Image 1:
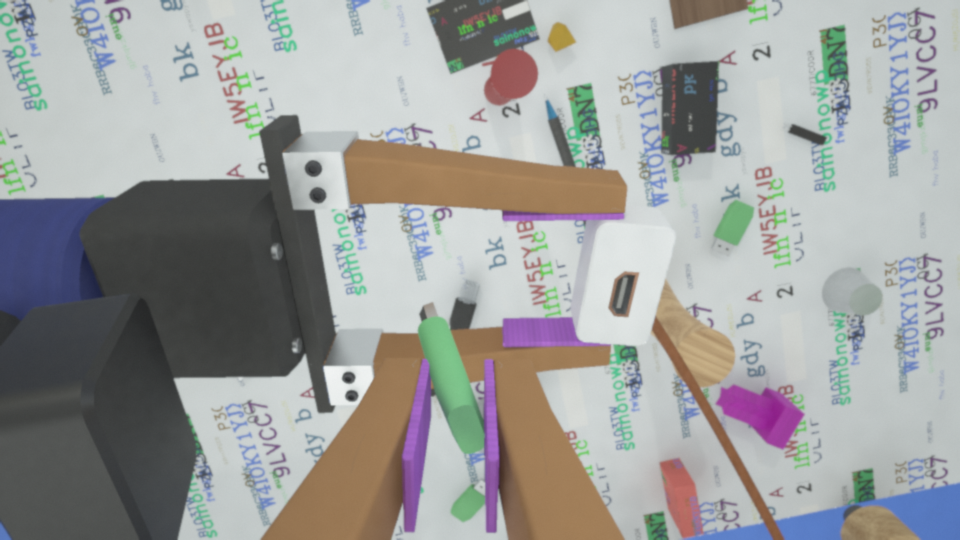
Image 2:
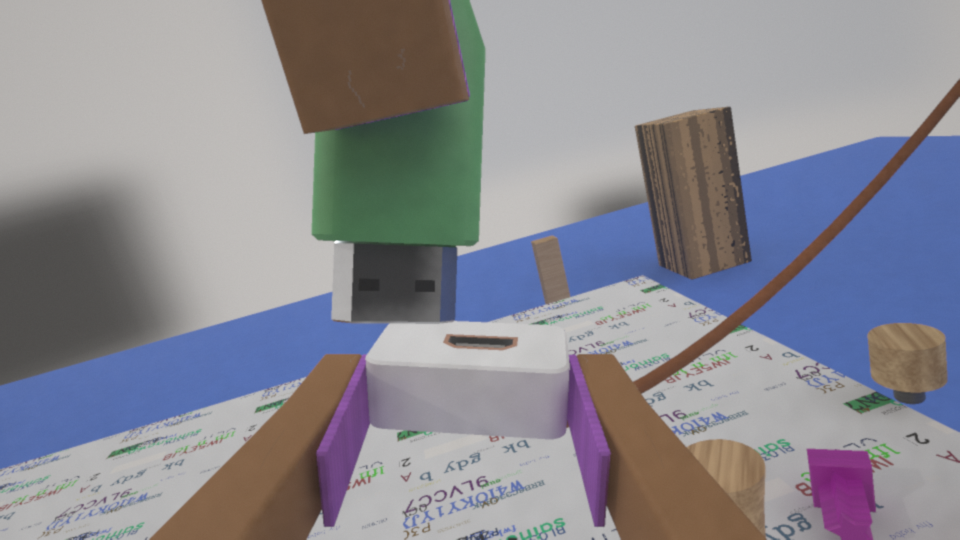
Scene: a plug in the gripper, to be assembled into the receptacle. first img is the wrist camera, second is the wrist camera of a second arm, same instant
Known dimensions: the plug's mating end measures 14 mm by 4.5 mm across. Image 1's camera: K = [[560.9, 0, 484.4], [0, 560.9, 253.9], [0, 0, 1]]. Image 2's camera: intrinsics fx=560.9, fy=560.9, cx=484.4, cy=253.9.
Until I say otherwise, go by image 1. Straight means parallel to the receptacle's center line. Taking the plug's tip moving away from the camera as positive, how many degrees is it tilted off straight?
-4°
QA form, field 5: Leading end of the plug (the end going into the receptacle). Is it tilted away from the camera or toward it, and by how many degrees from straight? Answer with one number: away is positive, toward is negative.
-4°
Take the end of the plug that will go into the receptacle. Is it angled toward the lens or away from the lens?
Toward the lens
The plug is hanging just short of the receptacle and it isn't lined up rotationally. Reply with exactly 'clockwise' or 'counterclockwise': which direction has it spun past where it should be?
counterclockwise
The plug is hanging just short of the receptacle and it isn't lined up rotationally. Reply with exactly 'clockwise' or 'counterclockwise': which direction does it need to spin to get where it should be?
clockwise
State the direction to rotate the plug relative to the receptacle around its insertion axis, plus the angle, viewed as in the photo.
clockwise, 19°
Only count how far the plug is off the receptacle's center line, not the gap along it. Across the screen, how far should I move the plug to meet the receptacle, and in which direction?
55 mm to the right
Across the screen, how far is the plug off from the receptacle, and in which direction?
55 mm to the left
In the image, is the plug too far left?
Yes
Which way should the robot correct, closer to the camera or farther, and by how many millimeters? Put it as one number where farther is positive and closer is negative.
+17 mm
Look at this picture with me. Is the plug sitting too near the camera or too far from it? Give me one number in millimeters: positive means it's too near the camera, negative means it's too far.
+17 mm
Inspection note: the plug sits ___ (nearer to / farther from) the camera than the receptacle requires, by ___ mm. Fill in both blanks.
Nearer to, 17 mm
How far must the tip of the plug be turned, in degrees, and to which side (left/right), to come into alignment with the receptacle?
16 degrees, right
